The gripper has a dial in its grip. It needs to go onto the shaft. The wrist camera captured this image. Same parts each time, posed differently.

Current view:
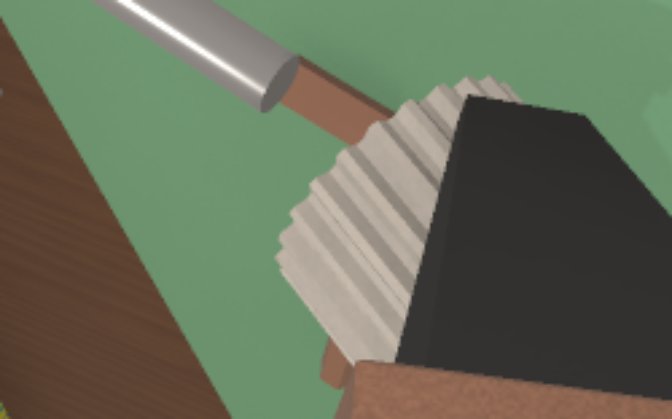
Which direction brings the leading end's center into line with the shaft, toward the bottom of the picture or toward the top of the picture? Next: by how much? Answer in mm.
Up, 1.7 mm

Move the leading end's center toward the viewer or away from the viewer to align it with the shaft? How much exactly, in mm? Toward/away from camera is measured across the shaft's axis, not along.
Away, 1.3 mm

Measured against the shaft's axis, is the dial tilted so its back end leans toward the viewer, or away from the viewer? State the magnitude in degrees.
Toward, 14°

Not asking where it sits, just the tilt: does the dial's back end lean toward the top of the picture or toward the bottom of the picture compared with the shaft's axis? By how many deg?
Down, 16°

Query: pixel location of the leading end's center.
(397, 183)

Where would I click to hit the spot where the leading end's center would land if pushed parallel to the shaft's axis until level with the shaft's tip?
(267, 97)

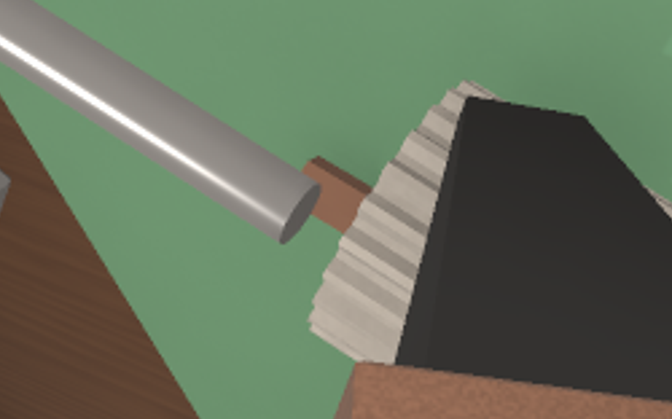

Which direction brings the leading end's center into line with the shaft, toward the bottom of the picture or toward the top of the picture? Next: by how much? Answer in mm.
Down, 4.9 mm

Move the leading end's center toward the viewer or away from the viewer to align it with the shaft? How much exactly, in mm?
Toward, 3.8 mm

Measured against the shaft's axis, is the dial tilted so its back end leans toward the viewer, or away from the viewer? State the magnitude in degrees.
0°

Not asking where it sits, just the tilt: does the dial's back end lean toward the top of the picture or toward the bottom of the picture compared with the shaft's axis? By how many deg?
0°

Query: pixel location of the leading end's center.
(393, 207)

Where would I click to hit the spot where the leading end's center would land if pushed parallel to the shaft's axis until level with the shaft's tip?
(339, 172)

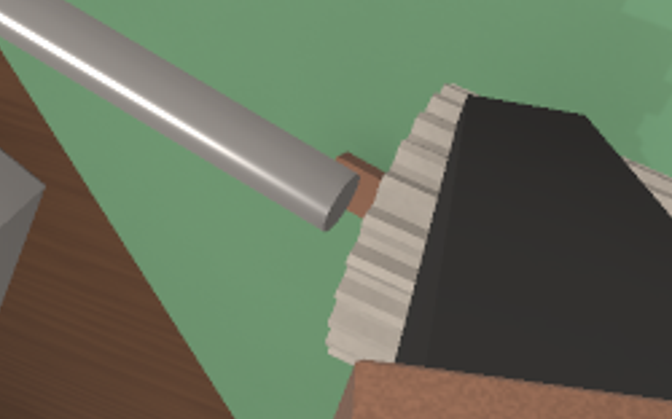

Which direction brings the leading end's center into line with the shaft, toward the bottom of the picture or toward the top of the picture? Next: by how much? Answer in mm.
Down, 1.1 mm

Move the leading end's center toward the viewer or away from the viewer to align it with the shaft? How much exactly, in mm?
Away, 4.0 mm

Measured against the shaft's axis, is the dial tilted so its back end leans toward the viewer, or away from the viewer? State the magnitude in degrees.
0°

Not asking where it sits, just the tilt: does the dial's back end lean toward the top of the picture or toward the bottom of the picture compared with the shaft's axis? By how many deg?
Up, 7°

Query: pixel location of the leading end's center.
(393, 220)

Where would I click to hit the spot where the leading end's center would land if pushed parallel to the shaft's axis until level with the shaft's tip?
(339, 188)

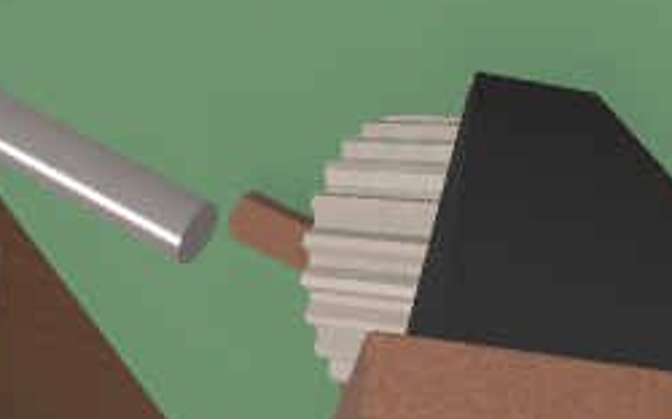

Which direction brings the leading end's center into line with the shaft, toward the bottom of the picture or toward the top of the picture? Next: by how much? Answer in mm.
Down, 6.4 mm

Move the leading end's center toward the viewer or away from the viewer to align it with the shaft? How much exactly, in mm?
Toward, 4.6 mm

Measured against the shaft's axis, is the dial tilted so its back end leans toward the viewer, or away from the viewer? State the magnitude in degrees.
Toward, 22°

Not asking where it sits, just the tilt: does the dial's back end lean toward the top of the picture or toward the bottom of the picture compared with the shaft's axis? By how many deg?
Up, 18°

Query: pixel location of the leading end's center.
(388, 257)

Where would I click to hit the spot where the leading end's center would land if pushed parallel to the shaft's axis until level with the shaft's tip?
(247, 182)

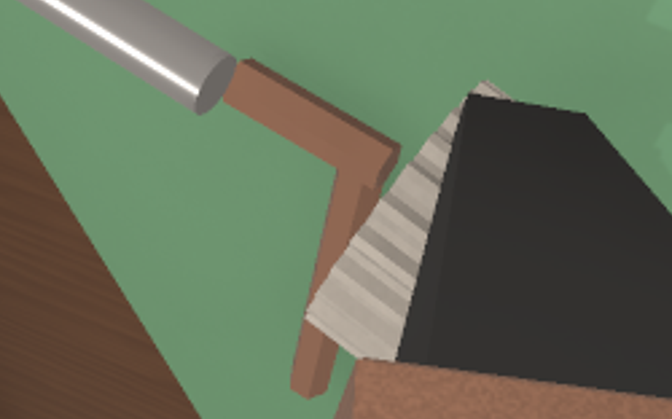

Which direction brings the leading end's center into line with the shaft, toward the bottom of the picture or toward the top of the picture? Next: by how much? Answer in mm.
Up, 0.1 mm

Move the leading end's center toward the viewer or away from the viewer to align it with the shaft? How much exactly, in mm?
0.0 mm

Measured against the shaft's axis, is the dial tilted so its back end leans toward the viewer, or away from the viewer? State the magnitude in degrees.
Away, 5°

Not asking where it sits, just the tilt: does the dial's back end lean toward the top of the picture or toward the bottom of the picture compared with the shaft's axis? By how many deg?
Down, 5°

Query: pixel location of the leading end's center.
(396, 199)

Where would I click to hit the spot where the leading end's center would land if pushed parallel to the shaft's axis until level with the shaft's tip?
(215, 86)
